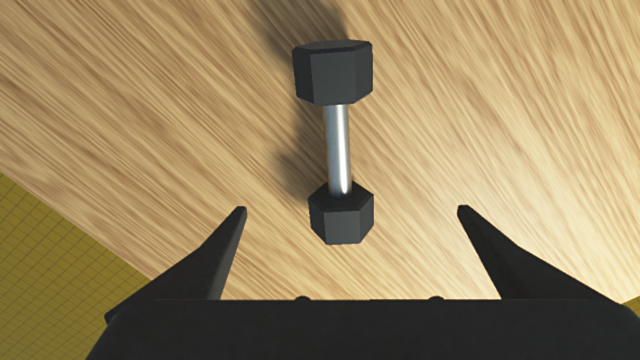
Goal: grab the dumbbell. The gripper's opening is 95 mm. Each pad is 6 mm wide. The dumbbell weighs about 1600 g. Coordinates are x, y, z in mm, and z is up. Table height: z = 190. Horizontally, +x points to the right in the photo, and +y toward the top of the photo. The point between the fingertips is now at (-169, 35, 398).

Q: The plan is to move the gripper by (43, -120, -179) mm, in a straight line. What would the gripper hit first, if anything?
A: The dumbbell
